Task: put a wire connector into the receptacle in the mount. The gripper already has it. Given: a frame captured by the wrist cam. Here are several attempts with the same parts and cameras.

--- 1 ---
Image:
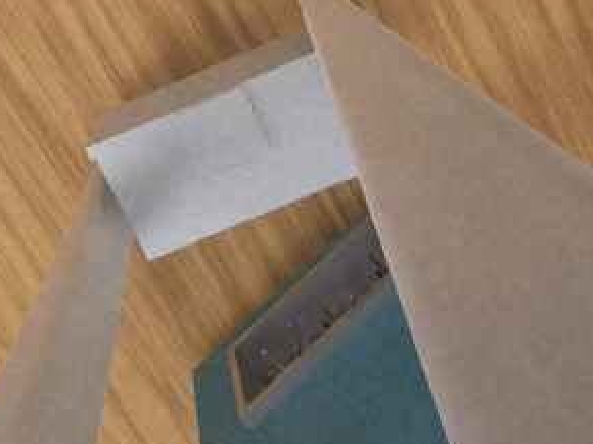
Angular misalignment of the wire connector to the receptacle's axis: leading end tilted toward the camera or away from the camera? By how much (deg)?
Away, 2.8°
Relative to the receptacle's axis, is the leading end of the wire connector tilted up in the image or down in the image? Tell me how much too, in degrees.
Down, 18.5°
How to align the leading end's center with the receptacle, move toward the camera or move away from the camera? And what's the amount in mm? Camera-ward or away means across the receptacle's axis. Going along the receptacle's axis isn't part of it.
Toward, 5 mm
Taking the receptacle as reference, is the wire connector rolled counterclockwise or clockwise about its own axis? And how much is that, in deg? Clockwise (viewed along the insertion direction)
Clockwise, 8.0°
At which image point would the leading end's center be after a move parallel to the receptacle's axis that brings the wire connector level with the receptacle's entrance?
(331, 264)

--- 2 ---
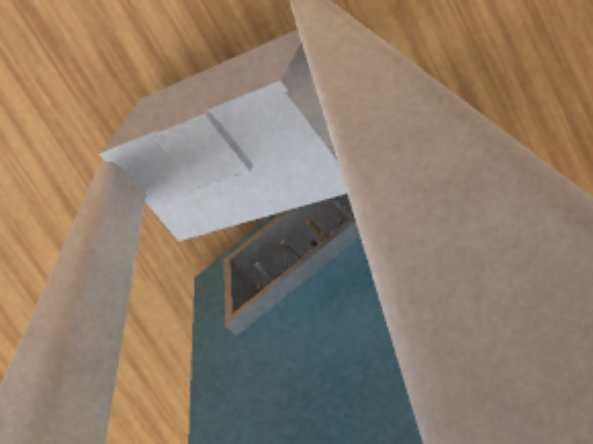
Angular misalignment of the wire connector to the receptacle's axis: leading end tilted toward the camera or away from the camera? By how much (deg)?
Away, 1.1°
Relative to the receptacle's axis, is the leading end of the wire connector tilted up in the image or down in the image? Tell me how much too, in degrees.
Down, 6.4°
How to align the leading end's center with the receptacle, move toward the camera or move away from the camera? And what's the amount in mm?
Toward, 2 mm
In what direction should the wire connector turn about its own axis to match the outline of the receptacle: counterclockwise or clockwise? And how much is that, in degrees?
Counterclockwise, 28.8°
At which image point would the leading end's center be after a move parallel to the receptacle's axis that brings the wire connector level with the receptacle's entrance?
(308, 217)

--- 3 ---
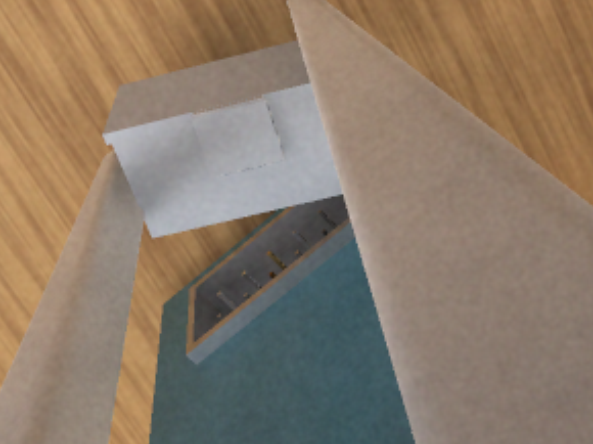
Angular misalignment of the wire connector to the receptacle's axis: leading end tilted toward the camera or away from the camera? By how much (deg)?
Away, 15.0°
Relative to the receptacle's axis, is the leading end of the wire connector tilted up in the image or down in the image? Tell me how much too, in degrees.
Down, 21.0°
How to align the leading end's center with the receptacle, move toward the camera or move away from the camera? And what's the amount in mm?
Away, 2 mm
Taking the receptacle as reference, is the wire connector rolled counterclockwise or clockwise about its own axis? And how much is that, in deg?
Clockwise, 7.0°
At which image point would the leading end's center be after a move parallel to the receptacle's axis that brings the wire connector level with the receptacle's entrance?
(306, 224)
